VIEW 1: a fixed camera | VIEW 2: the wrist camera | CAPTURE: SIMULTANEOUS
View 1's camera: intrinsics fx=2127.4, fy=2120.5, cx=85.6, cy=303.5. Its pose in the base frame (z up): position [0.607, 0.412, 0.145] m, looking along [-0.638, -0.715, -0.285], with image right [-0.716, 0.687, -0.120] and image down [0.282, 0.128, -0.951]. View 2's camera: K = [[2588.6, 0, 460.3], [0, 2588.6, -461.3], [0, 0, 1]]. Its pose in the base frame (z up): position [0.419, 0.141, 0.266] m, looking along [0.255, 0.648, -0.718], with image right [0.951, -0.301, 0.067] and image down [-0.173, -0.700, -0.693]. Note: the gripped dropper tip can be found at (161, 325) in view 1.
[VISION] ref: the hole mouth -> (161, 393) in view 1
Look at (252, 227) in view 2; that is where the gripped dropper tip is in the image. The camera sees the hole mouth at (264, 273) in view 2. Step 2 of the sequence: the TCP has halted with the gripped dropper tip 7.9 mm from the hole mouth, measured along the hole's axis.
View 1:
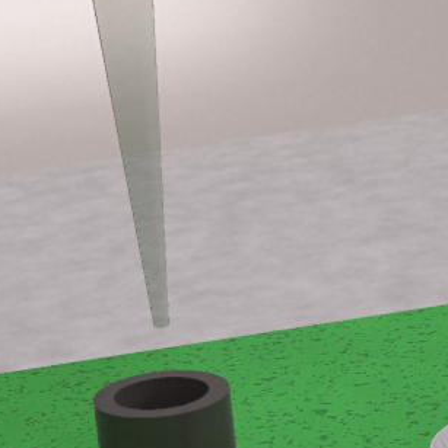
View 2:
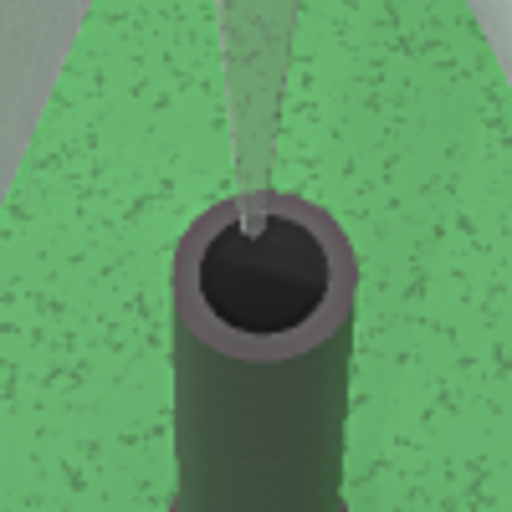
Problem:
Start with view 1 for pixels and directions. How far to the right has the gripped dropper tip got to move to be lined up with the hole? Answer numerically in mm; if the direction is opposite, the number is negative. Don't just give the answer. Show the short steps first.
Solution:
Lower end at (161, 325), hole at (161, 393)
Gap along the axis ≈ 7.9 mm
Pushed straight in, it lands at (169, 390)
Its miss has a component of 8.0 px to the right
Scale that way ≈ 8.71 px/mm
Offset = 8.0 / 8.71 = 0.9 mm
Final answer: -0.9
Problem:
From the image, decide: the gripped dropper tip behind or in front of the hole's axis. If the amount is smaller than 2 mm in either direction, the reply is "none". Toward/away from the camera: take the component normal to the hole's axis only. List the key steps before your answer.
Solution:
View 1: lower end at (161, 325), hole at (161, 393)
View 2: lower end at (252, 227), hole at (264, 273)
Let g be the gap along the axis, d the offset away from view 1's camera, and s the offset to the right in view 1
s ≈ 0.9 mm
In view 1 it looks 7.7 mm out along the axis: 0.94 g + 0.33 d = 7.7
In view 2 it looks 3.7 mm out along the axis: 0.47 g - 0.78 d + 0.41 s = 3.7
Solving: g = 8.0 mm, d = 0.5 mm
Final answer: none
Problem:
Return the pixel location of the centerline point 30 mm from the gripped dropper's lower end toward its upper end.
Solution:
(131, 67)
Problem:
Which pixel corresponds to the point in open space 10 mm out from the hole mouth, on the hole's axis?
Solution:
(151, 310)
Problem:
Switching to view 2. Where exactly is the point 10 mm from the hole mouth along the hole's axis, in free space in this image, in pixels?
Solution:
(265, 214)
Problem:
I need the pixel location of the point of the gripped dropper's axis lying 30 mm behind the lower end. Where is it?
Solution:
(257, 24)
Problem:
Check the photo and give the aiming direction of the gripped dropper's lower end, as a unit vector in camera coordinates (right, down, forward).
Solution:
[-0.07, 0.69, 0.72]
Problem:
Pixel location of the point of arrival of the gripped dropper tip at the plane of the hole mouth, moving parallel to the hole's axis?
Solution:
(251, 274)
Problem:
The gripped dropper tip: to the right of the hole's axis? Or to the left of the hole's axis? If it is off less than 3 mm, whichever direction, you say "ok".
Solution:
ok
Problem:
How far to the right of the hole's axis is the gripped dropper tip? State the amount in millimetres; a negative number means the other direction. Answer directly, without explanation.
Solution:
-1.1
